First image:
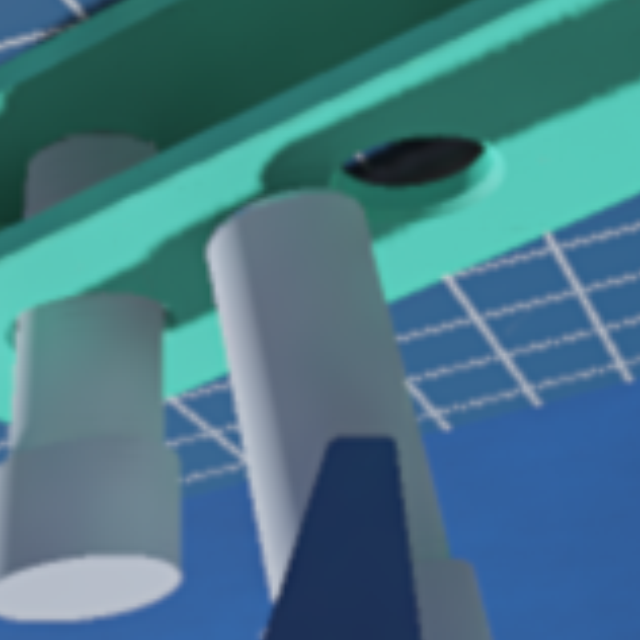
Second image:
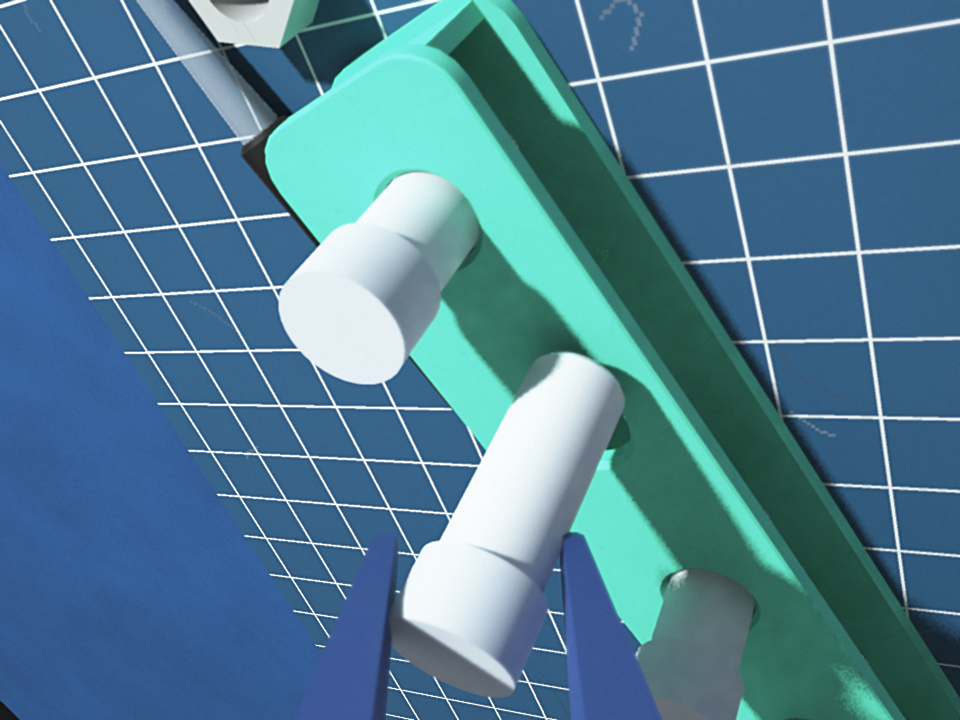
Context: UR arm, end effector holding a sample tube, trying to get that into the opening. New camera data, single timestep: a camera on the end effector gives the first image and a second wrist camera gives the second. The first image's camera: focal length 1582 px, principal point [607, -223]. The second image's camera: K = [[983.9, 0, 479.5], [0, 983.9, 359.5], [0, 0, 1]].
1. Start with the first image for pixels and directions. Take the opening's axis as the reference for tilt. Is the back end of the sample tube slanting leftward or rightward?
It slants rightward.
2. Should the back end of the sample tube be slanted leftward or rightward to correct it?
It should be slanted leftward.
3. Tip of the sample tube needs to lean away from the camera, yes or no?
Yes
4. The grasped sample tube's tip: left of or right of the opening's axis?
Left
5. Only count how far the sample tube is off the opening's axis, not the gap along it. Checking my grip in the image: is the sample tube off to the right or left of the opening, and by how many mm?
Left, 12.9 mm
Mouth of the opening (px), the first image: [417, 180]
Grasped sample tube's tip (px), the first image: [285, 224]
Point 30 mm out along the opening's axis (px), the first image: [452, 494]
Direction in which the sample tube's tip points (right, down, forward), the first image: [-0.32, -0.74, 0.59]
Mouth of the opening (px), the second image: [581, 430]
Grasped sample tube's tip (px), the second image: [578, 383]
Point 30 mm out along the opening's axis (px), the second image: [512, 576]
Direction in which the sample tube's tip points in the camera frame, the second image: [0.41, -0.72, 0.56]
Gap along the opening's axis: 3.1 mm
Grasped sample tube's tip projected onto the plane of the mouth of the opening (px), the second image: [585, 370]
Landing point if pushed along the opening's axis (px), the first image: [283, 194]
